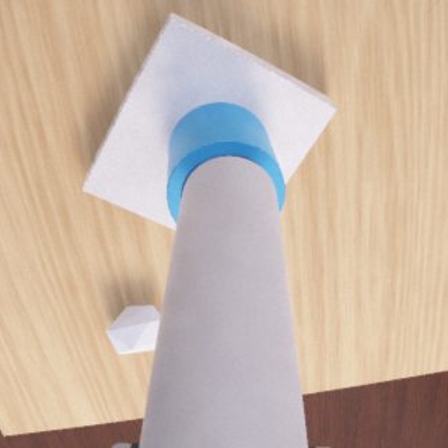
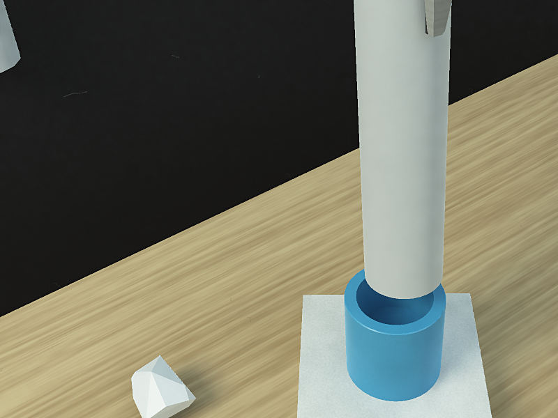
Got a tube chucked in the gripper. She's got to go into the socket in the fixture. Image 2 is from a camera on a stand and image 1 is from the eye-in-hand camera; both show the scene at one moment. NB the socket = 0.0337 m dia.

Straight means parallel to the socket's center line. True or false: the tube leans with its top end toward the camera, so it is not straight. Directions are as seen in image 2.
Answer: False

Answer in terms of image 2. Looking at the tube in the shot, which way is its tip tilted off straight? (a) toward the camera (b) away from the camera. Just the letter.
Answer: a

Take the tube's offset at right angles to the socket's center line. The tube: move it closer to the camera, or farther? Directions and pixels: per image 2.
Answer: Closer

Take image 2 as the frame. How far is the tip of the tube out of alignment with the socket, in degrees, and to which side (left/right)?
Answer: 2 degrees, right

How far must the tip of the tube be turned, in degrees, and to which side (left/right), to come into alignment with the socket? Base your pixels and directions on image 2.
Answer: 2 degrees, left

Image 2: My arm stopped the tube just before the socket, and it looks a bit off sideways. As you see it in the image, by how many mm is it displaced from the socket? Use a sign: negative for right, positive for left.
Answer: -3.5 mm
